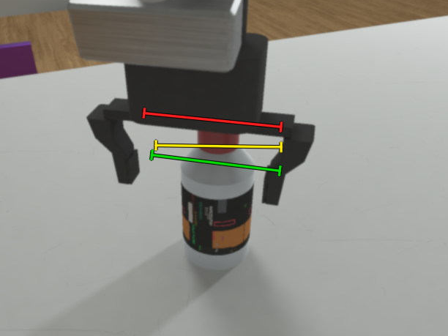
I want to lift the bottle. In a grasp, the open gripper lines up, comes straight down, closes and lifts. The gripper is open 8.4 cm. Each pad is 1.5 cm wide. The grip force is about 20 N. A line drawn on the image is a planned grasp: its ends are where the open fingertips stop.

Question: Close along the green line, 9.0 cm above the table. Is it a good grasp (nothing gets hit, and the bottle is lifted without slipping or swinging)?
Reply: No
